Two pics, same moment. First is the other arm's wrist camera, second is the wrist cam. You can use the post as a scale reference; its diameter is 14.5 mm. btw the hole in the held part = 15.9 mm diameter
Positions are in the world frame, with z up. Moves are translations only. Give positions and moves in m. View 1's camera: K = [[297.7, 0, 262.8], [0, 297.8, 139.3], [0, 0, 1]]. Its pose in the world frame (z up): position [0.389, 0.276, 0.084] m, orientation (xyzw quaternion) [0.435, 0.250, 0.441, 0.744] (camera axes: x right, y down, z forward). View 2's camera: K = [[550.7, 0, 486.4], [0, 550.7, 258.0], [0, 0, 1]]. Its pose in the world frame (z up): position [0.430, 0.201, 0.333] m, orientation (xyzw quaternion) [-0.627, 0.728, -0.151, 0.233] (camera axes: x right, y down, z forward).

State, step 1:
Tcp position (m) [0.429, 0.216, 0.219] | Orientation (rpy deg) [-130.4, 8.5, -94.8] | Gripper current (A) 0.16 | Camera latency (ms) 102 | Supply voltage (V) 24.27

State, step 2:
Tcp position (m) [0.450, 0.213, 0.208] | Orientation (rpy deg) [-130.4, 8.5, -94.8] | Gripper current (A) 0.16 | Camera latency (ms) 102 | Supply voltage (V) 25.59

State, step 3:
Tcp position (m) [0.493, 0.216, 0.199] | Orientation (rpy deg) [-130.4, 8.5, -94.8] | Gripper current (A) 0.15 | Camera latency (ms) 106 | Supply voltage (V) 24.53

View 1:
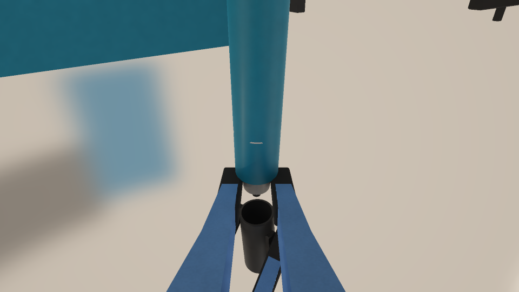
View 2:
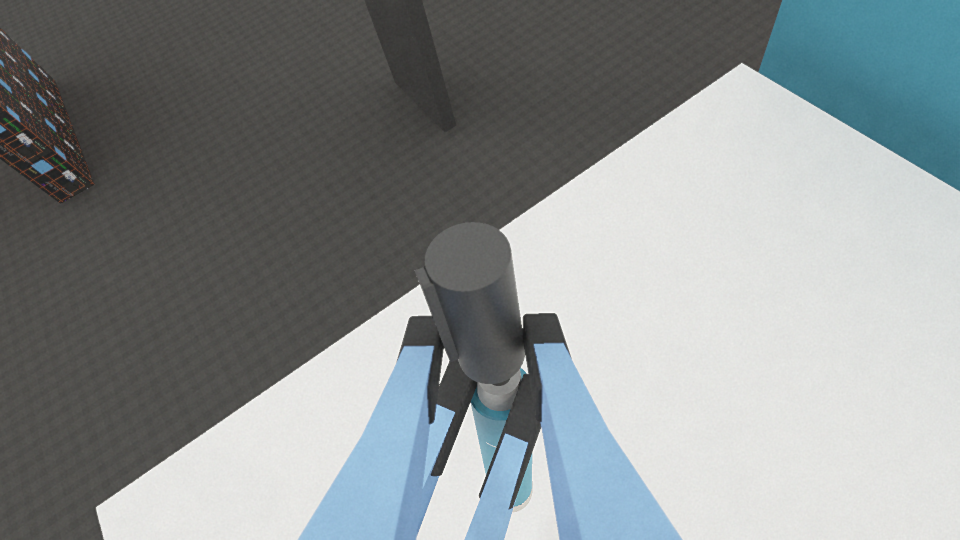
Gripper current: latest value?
0.15 A

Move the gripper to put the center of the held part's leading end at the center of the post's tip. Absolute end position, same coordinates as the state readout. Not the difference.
[0.494, 0.216, 0.188]

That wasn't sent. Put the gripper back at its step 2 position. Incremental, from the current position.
[-0.043, -0.003, 0.009]

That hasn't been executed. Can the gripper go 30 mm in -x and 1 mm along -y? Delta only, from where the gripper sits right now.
[-0.030, -0.001, 0.000]
